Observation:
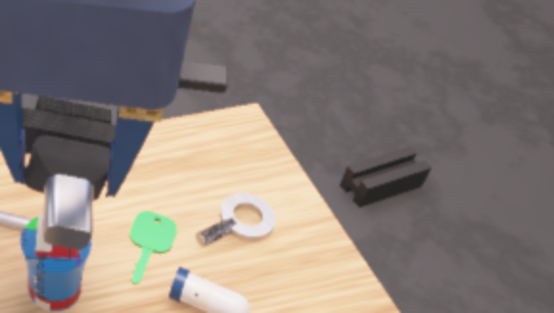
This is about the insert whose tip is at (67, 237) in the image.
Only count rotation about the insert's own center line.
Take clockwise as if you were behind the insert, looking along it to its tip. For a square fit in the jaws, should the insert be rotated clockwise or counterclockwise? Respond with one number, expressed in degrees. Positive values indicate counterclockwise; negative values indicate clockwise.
-12
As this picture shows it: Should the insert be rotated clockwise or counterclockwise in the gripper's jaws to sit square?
Counterclockwise
